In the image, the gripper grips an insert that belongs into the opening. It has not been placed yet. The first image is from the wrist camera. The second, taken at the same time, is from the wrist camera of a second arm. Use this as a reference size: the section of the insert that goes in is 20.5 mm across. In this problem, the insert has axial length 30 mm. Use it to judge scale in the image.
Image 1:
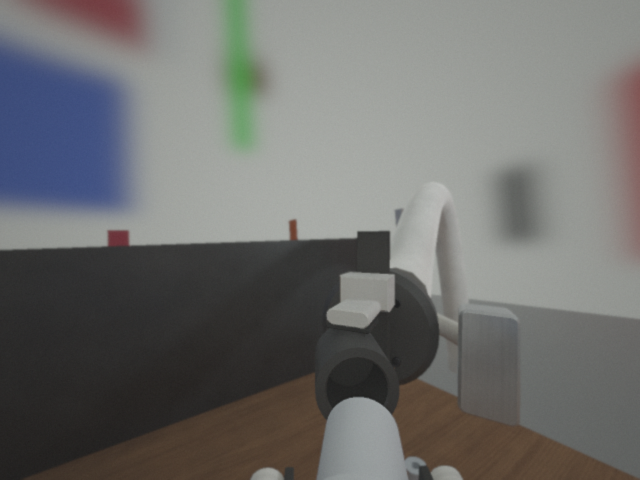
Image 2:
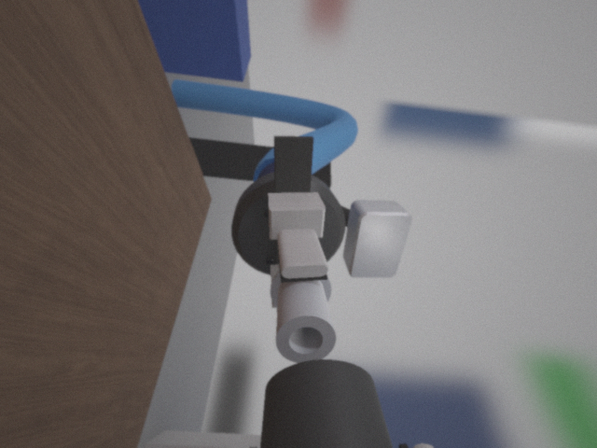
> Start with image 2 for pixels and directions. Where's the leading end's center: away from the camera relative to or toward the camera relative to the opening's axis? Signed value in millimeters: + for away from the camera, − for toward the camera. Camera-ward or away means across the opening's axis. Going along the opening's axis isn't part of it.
1.4

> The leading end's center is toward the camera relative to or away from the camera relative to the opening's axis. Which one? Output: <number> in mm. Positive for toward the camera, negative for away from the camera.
-1.4

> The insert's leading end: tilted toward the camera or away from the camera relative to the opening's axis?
Toward

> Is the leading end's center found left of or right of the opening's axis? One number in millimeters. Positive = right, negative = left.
-2.9

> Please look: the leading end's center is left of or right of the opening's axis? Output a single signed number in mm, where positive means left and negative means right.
2.9
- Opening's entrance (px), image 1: (357, 390)
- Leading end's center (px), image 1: (361, 433)
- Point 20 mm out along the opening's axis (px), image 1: (370, 432)
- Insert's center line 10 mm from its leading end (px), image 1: (362, 463)
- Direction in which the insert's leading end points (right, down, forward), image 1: [0.15, 0.00, 0.99]
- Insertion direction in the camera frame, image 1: [-0.03, 0.02, 1.00]
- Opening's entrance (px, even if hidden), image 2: (319, 392)
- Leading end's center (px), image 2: (306, 340)
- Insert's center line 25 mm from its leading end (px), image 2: (301, 295)
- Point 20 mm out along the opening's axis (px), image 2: (313, 328)
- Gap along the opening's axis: 16.5 mm
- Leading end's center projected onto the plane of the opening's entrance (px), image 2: (309, 395)
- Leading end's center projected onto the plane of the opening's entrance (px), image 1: (352, 398)

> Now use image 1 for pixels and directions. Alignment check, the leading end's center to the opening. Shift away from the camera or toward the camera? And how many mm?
Toward, 2.1 mm
